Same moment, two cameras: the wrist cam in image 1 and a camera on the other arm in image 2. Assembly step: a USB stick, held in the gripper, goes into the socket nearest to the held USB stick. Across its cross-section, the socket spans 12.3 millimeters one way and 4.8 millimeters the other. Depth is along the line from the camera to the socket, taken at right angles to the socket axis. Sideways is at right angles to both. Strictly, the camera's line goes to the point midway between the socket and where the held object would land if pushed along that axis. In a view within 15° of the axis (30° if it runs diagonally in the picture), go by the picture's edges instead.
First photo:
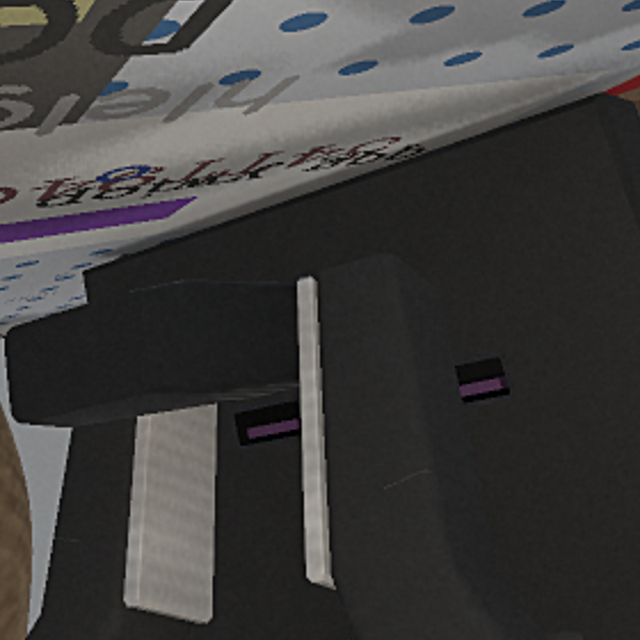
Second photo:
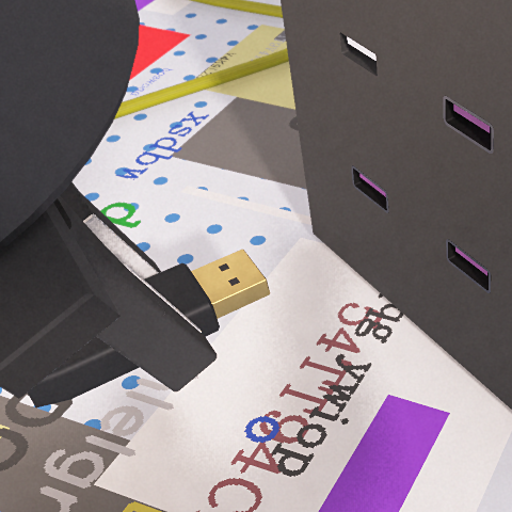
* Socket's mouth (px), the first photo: [463, 383]
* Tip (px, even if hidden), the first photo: [352, 338]
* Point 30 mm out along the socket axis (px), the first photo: [352, 424]
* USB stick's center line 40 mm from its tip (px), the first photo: [139, 353]
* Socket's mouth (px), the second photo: [369, 189]
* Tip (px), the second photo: [256, 271]
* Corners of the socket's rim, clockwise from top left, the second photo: [352, 167], [386, 193], [387, 211], [354, 185]
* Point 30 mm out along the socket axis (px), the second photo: [246, 245]
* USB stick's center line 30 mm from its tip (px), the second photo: [115, 334]
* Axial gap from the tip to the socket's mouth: 28.3 mm
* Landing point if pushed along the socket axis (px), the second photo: [368, 217]
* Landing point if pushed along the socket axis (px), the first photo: [455, 315]
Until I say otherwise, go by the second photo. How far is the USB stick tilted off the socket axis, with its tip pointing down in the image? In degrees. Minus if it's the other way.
1
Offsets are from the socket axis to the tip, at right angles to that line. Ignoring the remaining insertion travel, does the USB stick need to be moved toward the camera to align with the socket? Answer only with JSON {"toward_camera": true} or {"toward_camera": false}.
{"toward_camera": true}
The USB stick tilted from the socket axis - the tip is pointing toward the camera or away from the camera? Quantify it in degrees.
Toward, 7 degrees
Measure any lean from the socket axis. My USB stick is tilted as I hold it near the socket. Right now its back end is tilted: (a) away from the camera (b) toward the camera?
a
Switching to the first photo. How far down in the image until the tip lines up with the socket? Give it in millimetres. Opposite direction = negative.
8.7
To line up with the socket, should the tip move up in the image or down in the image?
Down
